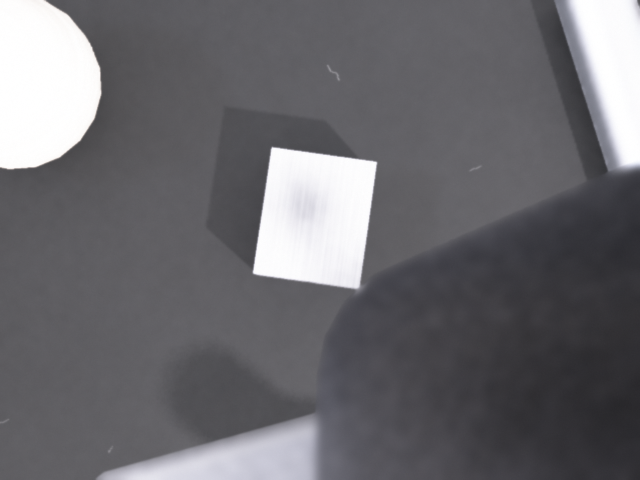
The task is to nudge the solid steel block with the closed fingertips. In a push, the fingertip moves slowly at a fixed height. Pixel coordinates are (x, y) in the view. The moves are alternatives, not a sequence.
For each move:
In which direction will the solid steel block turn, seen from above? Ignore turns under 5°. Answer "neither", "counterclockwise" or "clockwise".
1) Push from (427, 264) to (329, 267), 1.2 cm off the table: clockwise
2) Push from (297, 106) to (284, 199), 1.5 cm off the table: counterclockwise
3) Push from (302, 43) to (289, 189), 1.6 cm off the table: counterclockwise
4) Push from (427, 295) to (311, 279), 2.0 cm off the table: clockwise
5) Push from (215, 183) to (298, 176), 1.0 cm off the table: clockwise
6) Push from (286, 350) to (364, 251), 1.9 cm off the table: counterclockwise
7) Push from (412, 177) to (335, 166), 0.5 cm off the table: counterclockwise
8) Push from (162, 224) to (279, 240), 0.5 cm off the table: counterclockwise
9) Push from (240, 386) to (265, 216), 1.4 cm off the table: clockwise
